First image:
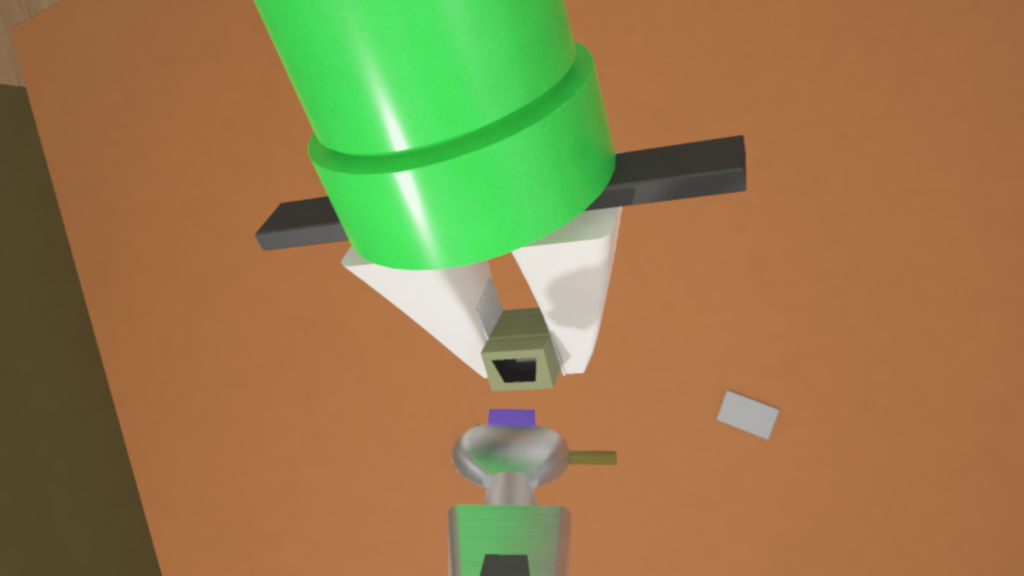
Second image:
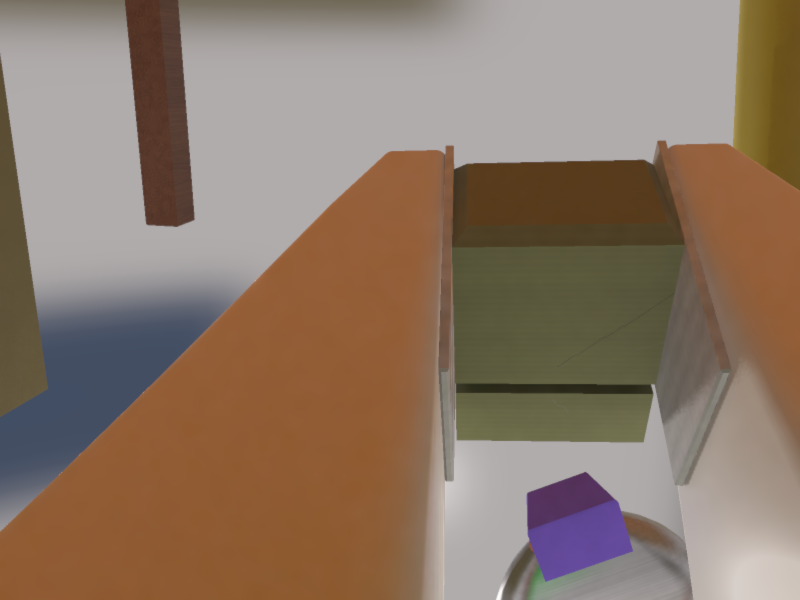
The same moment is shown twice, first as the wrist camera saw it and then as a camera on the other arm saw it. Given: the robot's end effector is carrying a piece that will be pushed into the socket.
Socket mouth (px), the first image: [516, 370]
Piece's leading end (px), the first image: [511, 420]
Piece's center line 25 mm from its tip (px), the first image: [510, 470]
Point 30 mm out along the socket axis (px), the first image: [484, 443]
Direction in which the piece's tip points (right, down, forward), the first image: [0.01, -0.27, 0.96]
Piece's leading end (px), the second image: [563, 497]
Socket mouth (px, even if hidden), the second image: [543, 394]
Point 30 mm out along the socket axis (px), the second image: [530, 559]
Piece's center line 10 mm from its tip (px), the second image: [583, 556]
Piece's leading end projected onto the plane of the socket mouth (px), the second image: [577, 382]
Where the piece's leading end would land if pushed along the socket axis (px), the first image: [530, 375]
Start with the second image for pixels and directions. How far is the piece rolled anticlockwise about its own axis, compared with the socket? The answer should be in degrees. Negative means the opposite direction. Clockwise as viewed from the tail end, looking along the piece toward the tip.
-13
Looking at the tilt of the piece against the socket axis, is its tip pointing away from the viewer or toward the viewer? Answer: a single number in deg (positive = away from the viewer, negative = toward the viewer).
8
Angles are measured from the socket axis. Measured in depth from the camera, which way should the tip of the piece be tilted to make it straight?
Toward the camera
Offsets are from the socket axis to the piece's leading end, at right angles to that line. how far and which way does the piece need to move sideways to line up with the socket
3.2 mm left
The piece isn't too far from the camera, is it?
Yes, it is.
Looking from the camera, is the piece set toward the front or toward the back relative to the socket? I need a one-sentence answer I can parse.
It is set toward the back.
